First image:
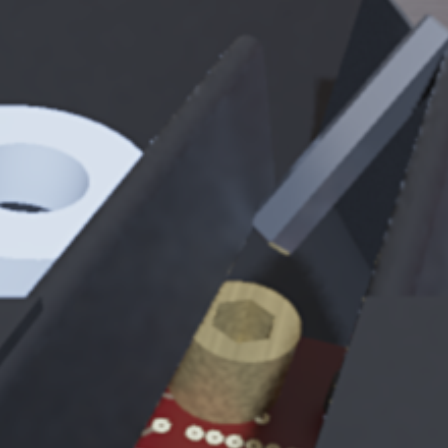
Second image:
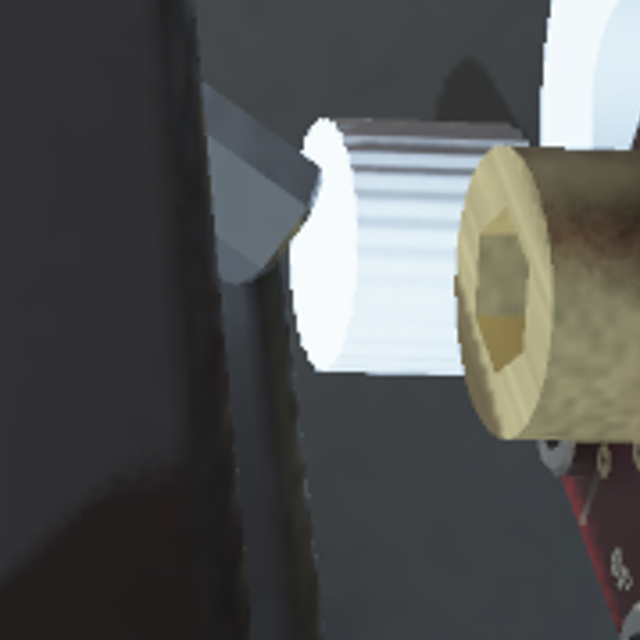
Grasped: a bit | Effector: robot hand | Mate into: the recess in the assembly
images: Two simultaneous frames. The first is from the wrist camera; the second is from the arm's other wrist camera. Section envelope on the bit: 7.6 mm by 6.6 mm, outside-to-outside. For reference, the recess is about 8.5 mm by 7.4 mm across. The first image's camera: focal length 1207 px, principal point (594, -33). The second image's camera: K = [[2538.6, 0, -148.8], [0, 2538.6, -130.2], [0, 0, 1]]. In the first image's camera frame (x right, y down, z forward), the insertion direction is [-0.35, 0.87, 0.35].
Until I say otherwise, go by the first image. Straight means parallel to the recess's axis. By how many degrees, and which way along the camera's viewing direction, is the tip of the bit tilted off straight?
25° toward the camera

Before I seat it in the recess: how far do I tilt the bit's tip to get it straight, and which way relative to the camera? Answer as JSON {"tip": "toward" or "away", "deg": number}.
{"tip": "away", "deg": 25}

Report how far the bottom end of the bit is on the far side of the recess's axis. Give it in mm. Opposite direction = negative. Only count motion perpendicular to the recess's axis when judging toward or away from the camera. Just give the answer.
4.1

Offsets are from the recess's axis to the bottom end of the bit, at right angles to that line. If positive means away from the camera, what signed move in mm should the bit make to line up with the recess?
-4.1 mm
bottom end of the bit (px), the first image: (268, 237)
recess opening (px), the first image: (243, 320)
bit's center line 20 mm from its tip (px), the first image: (373, 115)
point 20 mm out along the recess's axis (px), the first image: (284, 192)
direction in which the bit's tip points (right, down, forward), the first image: [-0.64, 0.75, -0.14]
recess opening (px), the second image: (501, 290)
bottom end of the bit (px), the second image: (284, 232)
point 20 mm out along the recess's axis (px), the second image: (104, 278)
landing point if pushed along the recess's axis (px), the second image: (479, 239)
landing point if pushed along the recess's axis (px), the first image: (248, 299)

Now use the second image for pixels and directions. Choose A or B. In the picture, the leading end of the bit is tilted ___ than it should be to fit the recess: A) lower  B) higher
A

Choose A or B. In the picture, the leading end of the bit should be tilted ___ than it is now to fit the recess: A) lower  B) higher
B
